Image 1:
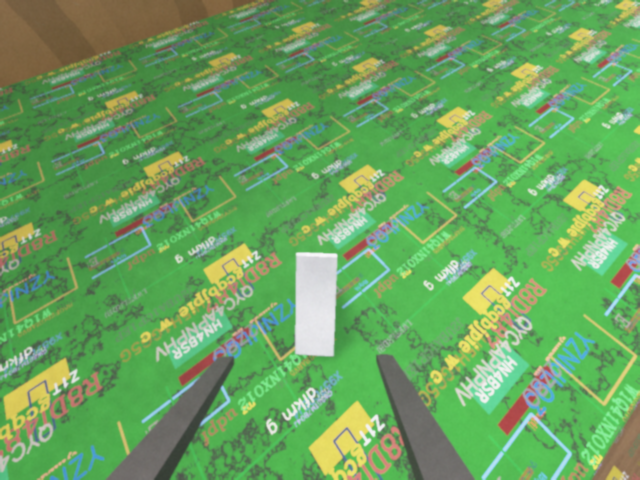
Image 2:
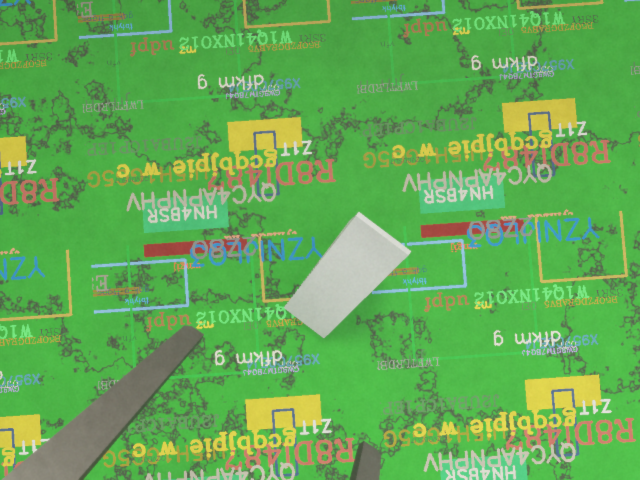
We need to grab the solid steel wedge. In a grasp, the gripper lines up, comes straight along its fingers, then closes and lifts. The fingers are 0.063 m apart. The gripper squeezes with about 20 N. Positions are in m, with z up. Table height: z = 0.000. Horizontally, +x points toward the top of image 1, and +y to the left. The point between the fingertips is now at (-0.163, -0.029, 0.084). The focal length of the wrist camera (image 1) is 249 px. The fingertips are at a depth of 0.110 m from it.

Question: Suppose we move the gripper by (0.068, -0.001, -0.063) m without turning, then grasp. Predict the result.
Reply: It's held firmly, and lifts cleanly.

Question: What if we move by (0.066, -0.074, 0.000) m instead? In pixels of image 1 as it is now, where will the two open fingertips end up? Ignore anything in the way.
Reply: (383, 229) and (496, 226)

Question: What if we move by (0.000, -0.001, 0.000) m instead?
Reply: (236, 359) and (378, 357)
